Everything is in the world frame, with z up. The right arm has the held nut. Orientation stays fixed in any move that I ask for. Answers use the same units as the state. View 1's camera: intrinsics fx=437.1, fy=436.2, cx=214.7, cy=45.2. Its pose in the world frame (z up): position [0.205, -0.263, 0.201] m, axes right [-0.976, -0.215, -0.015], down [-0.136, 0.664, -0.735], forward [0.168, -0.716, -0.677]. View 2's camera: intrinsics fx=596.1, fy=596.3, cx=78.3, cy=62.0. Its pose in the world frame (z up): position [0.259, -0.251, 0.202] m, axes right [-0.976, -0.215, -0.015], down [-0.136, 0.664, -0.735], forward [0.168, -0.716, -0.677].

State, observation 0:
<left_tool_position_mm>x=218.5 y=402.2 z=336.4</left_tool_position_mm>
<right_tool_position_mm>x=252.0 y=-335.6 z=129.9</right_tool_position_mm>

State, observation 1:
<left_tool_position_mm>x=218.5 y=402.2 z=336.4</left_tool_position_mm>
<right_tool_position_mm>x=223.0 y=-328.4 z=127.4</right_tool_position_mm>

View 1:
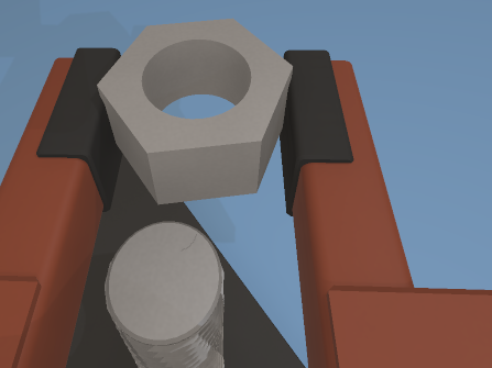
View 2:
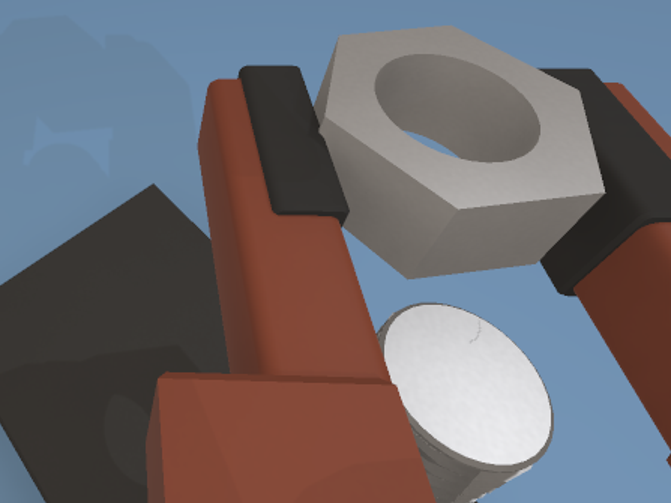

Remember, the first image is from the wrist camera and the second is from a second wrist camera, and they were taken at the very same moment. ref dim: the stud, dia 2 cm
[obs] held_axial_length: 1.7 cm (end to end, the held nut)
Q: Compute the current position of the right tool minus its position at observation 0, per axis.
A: x=-29.0 y=7.2 z=-2.5
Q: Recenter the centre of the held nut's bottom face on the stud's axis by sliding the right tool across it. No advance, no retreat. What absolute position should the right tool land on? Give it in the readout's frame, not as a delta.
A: x=221.8 y=-298.8 z=127.4
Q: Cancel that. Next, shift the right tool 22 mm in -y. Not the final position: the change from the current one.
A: x=0.0 y=-22.0 z=0.0
